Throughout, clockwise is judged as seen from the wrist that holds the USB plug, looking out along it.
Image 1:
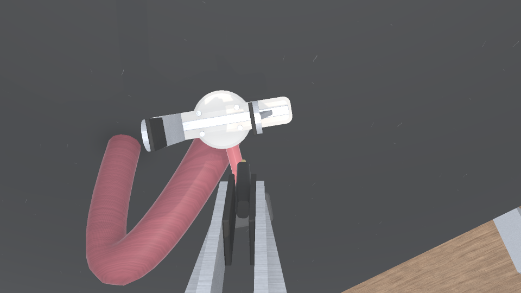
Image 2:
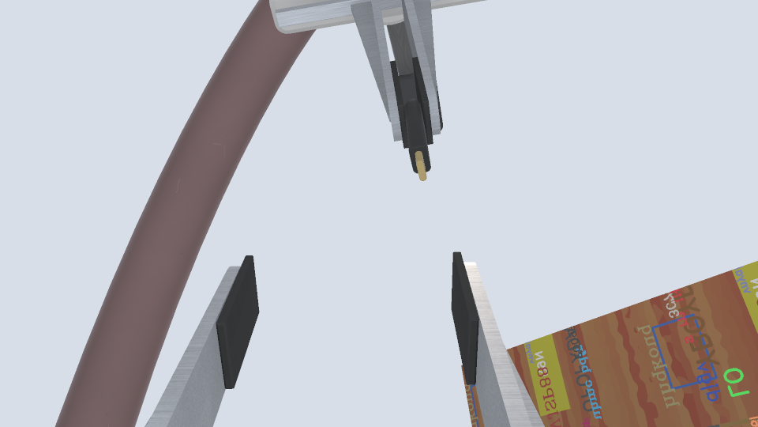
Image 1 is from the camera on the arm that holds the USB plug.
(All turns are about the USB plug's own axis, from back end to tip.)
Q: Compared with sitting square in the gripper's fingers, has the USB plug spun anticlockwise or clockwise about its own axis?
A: clockwise
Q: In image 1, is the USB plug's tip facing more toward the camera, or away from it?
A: away
